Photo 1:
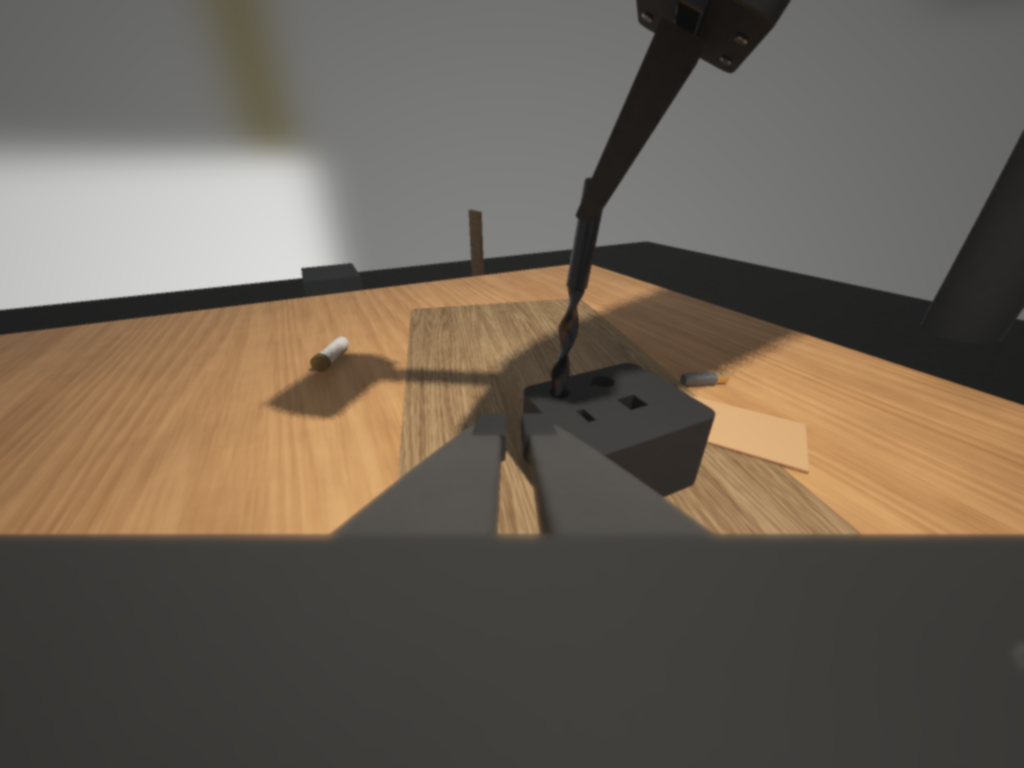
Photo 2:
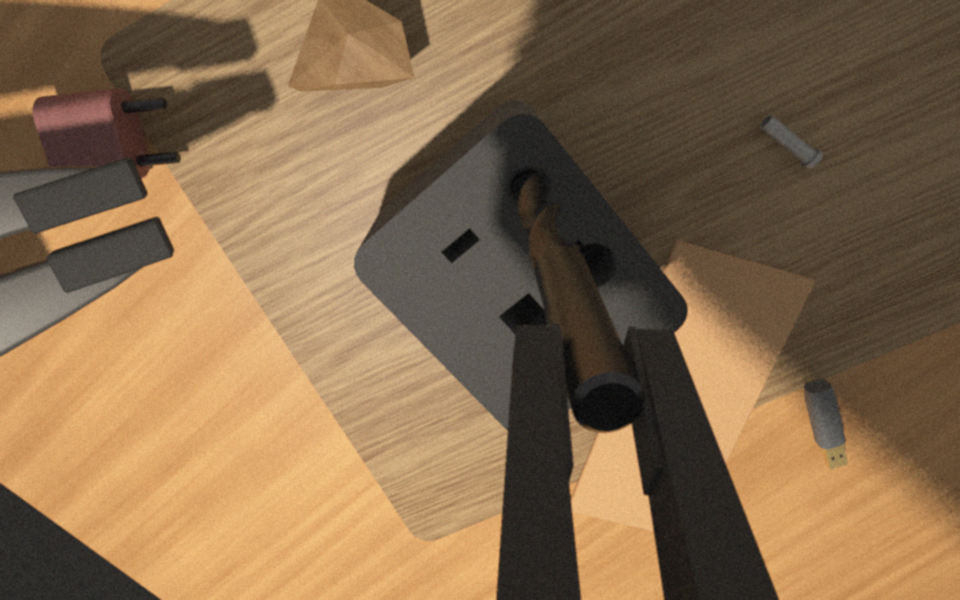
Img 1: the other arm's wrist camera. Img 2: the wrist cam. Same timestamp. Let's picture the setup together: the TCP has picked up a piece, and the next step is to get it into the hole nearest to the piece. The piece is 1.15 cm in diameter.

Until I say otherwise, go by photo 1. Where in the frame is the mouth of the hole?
(559, 392)
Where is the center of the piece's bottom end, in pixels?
(556, 391)
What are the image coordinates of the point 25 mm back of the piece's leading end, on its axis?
(563, 355)
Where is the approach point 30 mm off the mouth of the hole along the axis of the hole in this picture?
(562, 348)
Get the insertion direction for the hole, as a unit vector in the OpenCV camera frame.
[0.01, 0.87, 0.49]
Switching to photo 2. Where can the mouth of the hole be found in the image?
(528, 188)
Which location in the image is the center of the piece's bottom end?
(529, 182)
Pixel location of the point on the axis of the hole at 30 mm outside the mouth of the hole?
(536, 211)
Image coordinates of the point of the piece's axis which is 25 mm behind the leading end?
(538, 209)
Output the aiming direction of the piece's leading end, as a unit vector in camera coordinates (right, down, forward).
[-0.04, -0.45, 0.89]
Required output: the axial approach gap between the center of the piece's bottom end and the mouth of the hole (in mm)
0.4
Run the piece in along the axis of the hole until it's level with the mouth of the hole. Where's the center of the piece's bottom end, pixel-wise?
(529, 182)
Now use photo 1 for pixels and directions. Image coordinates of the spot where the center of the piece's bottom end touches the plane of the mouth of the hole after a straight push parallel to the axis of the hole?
(556, 392)
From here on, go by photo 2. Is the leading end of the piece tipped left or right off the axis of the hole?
Left
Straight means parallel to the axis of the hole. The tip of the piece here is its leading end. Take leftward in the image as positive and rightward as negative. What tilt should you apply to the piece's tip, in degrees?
-2.0°
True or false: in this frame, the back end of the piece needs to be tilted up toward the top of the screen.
True
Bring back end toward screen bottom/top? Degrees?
Toward screen top, 5.9°
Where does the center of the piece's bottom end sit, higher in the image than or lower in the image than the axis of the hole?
Higher
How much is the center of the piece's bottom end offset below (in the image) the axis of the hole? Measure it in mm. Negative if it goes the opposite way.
-2.0
